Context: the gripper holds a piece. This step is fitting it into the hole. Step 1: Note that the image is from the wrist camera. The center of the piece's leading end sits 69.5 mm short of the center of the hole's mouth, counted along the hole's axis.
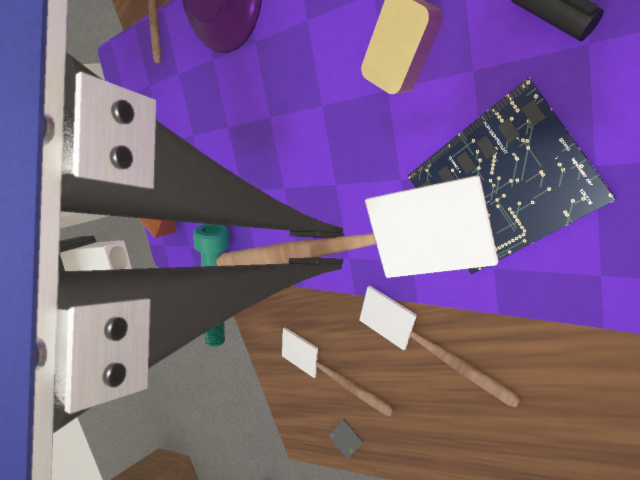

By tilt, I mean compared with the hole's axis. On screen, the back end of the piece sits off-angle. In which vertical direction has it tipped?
Up

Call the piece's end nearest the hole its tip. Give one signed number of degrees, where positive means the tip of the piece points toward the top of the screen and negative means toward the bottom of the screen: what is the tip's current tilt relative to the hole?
-5.0

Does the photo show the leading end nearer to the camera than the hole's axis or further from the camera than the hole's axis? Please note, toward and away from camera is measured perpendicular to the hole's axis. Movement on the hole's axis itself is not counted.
Nearer

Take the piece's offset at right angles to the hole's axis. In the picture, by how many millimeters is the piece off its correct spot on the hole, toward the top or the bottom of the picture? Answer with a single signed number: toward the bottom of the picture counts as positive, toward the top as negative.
+5.1 mm

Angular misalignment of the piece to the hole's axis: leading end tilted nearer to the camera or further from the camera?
Further

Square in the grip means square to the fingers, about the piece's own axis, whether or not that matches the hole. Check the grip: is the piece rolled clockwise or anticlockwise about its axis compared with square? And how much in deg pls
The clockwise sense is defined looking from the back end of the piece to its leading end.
20.5° anticlockwise

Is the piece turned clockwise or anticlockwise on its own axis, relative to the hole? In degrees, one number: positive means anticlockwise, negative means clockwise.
+3.4
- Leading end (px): (219, 263)
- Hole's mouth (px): (118, 258)
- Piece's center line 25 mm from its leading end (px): (264, 256)
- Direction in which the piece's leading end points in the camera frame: [-0.86, 0.15, 0.50]
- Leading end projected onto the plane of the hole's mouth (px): (113, 268)
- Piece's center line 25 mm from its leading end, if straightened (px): (266, 261)
